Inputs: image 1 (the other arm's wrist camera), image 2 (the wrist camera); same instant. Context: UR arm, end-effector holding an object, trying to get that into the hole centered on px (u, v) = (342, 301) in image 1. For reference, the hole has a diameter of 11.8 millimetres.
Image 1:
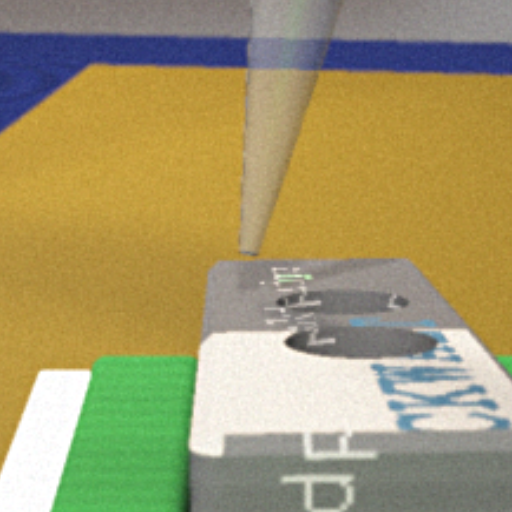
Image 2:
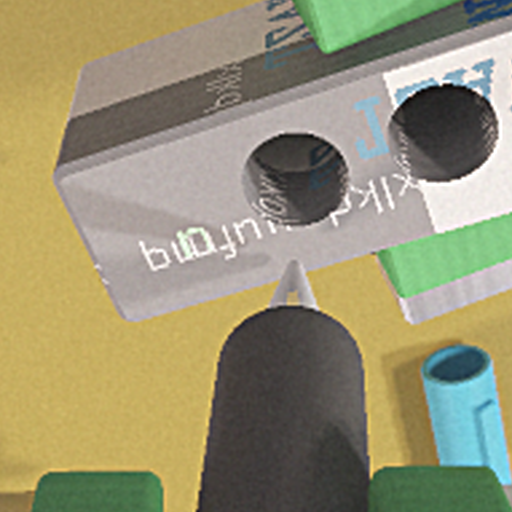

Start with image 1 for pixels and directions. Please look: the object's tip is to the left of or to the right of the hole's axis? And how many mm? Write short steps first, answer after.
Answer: Tip at (248,253), hole at (342,301)
Gap along the axis ≈ 4.0 mm
Pushed straight in, it lands at (249,297)
Its miss has a component of 93.2 px to the left
Scale that way ≈ 11.19 px/mm
Offset = 93.2 / 11.19 = 8.3 mm
So: left, 8.3 mm

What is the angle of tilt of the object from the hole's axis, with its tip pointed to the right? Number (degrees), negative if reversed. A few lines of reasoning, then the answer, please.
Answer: Tip at (248,253)
10 mm back along its center line: (268,144)
If it were straight, that would be at (247,142)
The difference has a component of 21.5 px to the right
At about 11.32 px/mm, that's 21.5 / 11.32 = 1.9 mm
Its rear end leans asin(1.9 / 10) = 11° that way, so its tip points to the left
So: -11

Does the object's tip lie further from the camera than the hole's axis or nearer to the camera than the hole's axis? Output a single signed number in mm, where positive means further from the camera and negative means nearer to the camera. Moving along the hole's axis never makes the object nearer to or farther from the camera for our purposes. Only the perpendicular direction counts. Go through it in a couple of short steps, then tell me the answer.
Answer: Image 1: tip at (248,253), hole at (342,301)
Image 2: tip at (294,267), hole at (295,180)
Let g be the gap along the axis, d the offset away from image 1's camera, and s the offset to the right in image 1
s ≈ -8.3 mm
In image 1 it looks 4.3 mm out along the axis: 0.98 g + 0.19 d + 0.01 s = 4.3
In image 2 it looks -0.1 mm across the axis (right is positive): -0.96 d - 0.27 s = -0.1
Solving: g = 4.0 mm, d = 2.4 mm
So: 2.4
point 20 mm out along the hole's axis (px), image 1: (343,73)
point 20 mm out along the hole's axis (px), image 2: (295,279)
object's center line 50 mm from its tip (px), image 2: (285,491)
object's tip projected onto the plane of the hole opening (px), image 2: (294,248)

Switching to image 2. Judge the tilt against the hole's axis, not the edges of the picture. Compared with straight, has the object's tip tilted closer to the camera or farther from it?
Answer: Farther from the camera.

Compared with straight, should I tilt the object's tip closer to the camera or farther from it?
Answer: Closer to the camera.
